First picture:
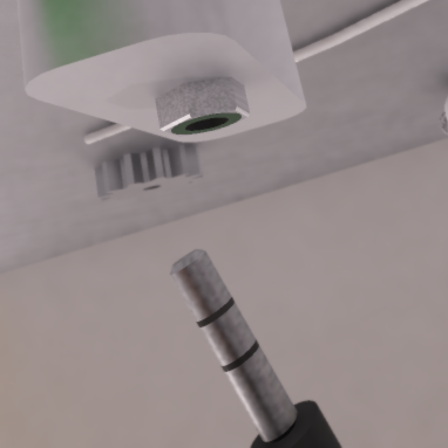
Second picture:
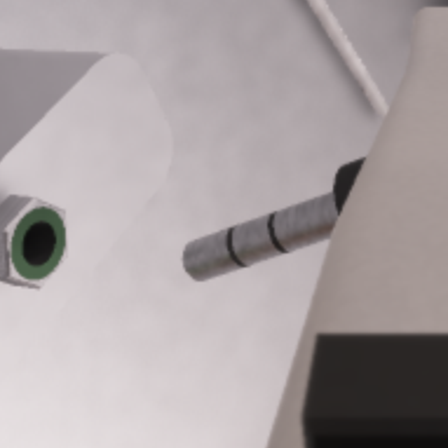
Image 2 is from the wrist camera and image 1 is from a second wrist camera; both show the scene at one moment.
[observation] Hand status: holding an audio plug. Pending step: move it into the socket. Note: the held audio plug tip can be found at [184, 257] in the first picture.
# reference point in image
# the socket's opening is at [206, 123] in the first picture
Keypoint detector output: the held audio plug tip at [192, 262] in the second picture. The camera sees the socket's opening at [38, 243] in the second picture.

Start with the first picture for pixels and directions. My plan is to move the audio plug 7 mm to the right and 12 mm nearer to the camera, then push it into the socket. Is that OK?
No. Swing the audio plug's tail end 19° to the left and 9° nearer to the camera, pivoting on its leading end. Then make that move, and push it straight in.
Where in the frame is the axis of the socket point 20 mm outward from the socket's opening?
[232, 260]
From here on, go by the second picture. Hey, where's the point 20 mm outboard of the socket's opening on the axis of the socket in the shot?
[146, 257]
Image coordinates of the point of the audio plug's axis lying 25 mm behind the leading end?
[329, 215]
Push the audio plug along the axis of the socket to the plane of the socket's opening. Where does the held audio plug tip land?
[101, 251]
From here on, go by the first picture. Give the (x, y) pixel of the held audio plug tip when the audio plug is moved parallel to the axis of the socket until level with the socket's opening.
[167, 148]
